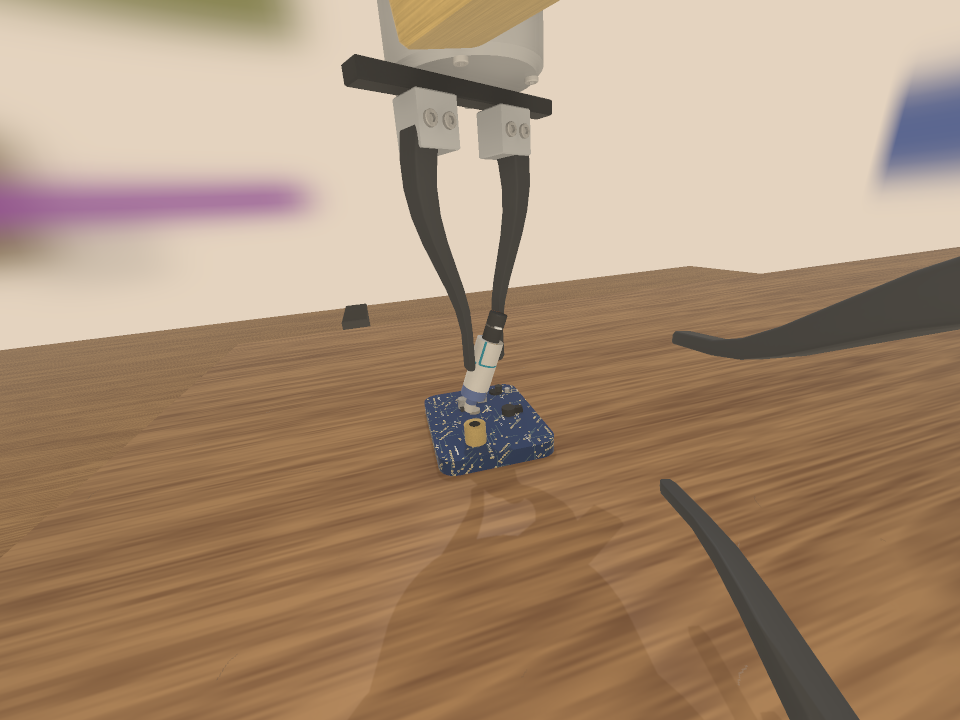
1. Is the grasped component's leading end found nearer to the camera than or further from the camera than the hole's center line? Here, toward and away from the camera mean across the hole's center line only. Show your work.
Lower end at (468, 410), hole at (474, 423)
Gap along the axis ≈ 5.9 mm
Pushed straight in, it lands at (469, 421)
Its miss has a component of 2.8 px further from the camera
Scale that way ≈ 1.02 px/mm
Offset = 2.8 / 1.02 = 2.7 mm
=> Further
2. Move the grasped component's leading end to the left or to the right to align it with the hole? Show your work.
Lower end at (468, 410), hole at (474, 423)
Gap along the axis ≈ 5.9 mm
Pushed straight in, it lands at (469, 421)
Its miss has a component of 5.0 px to the left
Scale that way ≈ 2.05 px/mm
Offset = 5.0 / 2.05 = 2.4 mm
=> Right
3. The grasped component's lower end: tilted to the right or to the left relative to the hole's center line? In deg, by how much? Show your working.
Lower end at (468, 410)
30 mm back along its center line: (486, 354)
If it were straight, that would be at (463, 352)
The difference has a component of 22.6 px to the right
At about 2.17 px/mm, that's 22.6 / 2.17 = 10.4 mm
Its upper end leans asin(10.4 / 30) = 20° that way, so its lower end points to the left
=> Left, 20°
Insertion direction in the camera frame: [0.07, 0.94, 0.34]
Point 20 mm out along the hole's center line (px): (471, 386)
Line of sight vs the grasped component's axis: 64°
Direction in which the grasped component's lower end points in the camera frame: [-0.28, 0.91, 0.30]
